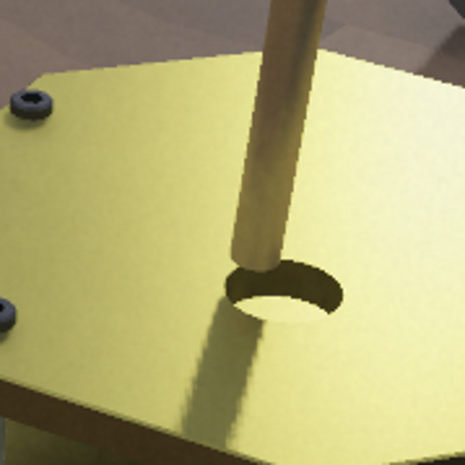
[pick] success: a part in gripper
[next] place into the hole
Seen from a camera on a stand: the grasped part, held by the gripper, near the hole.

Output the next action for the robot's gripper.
Swing the part's rear end 3° left, pivoting on its tip. Move the part 5 mm right. Then push it straight in.
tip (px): [254, 256]
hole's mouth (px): [283, 290]
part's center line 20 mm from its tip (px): [276, 132]
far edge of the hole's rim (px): [286, 259]
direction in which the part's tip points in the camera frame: [-0.12, 0.79, 0.60]
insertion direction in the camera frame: [-0.07, 0.81, 0.58]
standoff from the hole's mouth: 3 mm
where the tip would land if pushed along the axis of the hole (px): [252, 278]
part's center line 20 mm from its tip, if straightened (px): [268, 130]
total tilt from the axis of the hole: 3°
